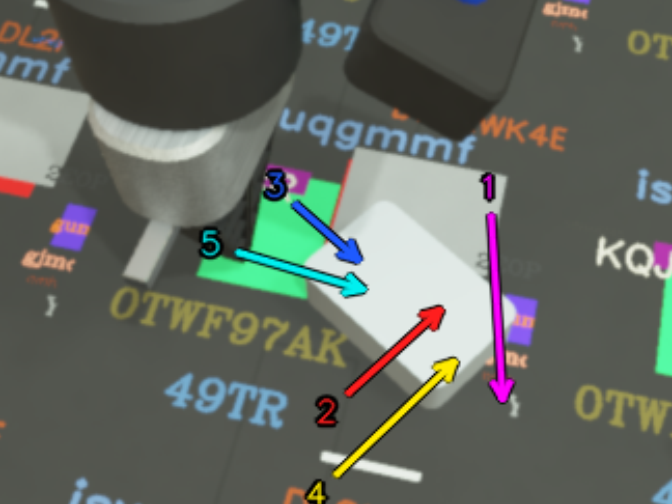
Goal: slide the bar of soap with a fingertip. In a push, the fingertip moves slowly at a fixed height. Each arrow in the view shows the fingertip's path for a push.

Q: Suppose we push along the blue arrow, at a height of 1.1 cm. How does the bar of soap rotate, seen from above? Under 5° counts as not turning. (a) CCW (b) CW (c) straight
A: c
